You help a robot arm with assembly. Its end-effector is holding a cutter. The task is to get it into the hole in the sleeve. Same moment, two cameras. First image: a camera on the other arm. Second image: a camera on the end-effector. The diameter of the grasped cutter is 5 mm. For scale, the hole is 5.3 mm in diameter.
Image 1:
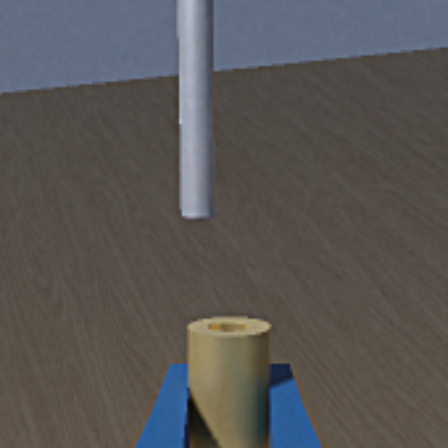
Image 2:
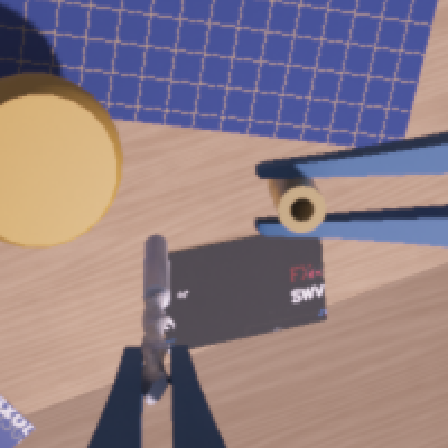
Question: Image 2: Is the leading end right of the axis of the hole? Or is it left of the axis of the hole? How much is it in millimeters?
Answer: Left, 32.4 mm

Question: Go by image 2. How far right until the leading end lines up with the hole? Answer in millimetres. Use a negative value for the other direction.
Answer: 32.4

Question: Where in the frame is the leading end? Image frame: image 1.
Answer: (198, 218)

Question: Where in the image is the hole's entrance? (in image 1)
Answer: (229, 326)

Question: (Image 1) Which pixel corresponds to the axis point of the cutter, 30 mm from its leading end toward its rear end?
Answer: (195, 12)

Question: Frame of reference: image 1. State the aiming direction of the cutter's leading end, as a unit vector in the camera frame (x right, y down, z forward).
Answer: [0.00, 0.97, 0.24]

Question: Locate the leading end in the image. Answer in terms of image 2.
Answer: (156, 245)

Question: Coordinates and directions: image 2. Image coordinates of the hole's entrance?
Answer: (302, 209)

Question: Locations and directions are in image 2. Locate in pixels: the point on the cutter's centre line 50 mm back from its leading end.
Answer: (156, 333)

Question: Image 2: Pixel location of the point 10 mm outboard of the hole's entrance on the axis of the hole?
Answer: (308, 222)

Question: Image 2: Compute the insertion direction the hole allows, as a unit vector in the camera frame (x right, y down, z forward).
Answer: [-0.03, -0.38, 0.93]

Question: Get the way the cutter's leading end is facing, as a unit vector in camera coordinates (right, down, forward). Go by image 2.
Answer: [-0.03, -0.38, 0.93]

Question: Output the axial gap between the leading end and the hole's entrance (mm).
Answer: 9.1 mm

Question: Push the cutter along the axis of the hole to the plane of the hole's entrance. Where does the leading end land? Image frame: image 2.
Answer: (156, 232)

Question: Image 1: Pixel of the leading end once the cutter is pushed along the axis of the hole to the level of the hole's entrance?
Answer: (198, 277)

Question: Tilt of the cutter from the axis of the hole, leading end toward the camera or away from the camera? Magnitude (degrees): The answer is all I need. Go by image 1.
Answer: 0°
